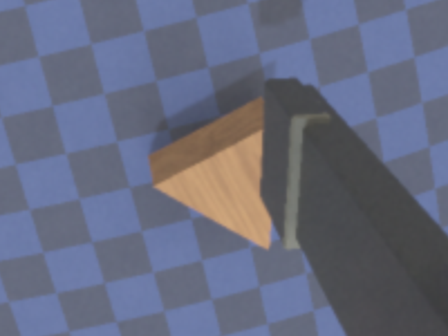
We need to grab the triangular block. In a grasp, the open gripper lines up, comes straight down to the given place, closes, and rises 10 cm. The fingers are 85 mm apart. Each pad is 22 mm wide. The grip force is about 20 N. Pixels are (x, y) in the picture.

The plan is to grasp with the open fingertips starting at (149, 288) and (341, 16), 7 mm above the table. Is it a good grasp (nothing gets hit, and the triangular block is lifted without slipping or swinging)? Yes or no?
Yes
